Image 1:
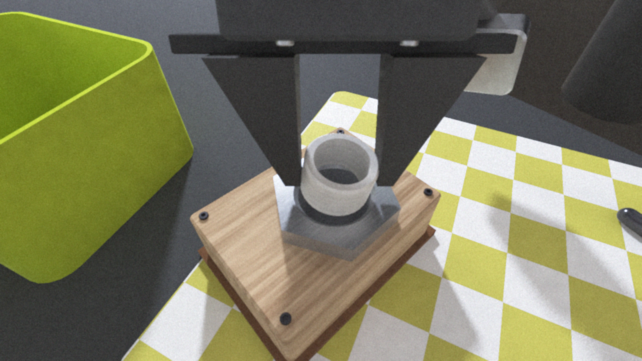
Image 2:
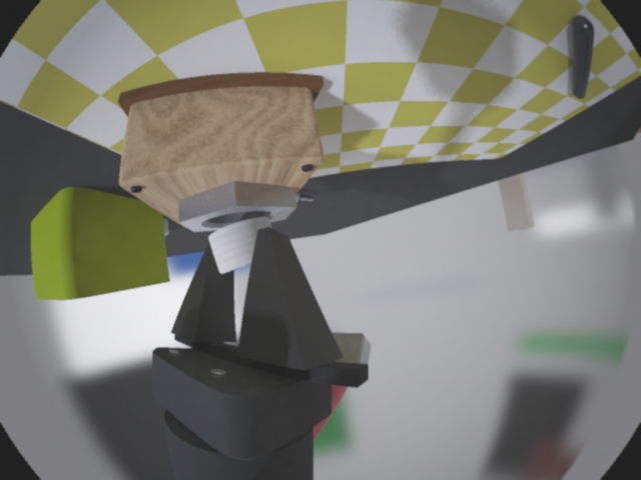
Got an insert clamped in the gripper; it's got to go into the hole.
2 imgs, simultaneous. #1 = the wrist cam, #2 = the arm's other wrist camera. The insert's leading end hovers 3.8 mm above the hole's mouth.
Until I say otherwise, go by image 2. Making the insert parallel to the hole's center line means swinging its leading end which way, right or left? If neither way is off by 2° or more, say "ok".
right
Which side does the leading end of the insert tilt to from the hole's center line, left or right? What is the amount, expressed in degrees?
10° left
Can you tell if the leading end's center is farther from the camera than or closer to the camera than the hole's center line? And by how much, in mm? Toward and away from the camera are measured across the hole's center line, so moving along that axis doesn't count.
0 mm
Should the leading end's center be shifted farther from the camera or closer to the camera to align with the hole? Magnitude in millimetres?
0 mm
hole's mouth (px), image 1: [334, 191]
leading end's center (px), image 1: [334, 185]
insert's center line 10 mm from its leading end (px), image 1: [339, 171]
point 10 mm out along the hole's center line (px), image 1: [335, 176]
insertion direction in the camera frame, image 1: [0.00, 0.67, 0.74]
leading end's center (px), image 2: [238, 228]
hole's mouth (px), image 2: [238, 220]
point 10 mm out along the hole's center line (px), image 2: [241, 241]
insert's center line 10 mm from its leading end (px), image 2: [245, 248]
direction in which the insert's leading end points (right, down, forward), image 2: [-0.33, -0.94, 0.01]
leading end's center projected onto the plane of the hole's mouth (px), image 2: [237, 220]
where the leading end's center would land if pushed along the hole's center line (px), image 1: [334, 190]
